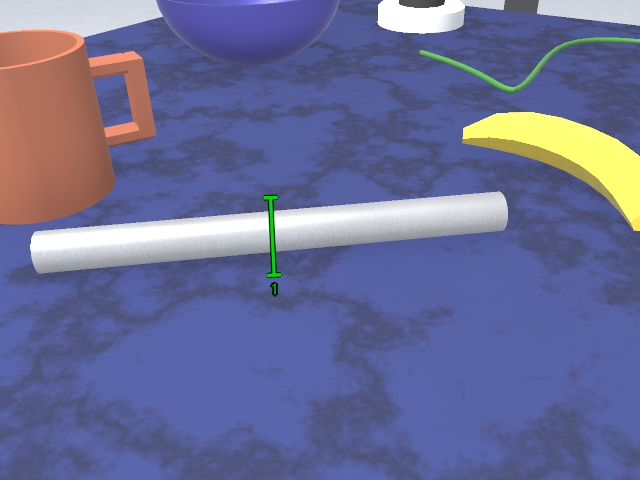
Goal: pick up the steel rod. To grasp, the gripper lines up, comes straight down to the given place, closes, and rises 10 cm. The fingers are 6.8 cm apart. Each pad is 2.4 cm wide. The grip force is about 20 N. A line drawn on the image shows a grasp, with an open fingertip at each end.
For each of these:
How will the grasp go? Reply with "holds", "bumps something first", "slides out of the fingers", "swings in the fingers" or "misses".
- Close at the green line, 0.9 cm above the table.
holds
